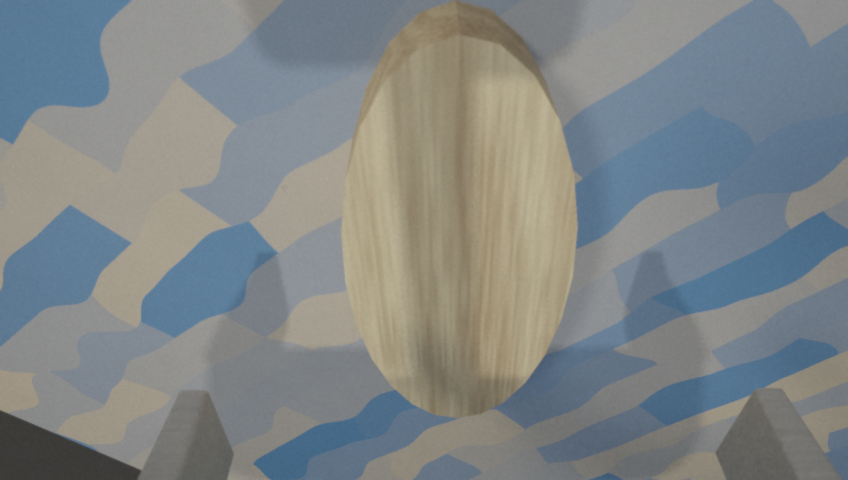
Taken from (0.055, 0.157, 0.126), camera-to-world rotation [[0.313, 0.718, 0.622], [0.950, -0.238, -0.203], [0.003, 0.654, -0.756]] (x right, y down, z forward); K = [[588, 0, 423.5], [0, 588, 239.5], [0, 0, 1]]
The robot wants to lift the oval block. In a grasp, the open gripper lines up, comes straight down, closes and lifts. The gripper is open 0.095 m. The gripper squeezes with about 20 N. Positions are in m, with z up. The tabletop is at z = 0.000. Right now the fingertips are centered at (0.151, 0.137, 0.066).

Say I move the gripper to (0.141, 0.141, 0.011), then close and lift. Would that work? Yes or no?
Yes

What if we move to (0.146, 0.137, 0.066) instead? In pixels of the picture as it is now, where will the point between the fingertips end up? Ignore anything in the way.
(470, 408)
